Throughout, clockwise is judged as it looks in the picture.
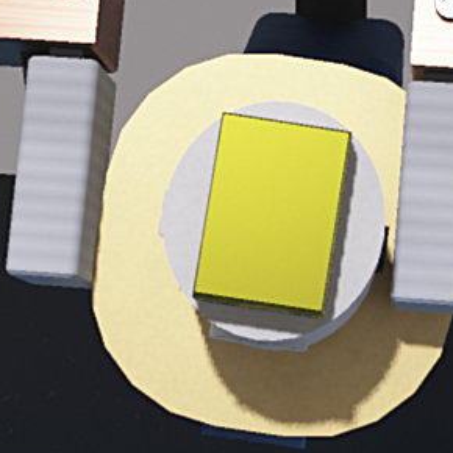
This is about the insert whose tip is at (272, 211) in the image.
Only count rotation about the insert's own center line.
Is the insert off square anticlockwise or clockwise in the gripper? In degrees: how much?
Clockwise, 4°
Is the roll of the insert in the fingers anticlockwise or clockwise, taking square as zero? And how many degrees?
Clockwise, 4°
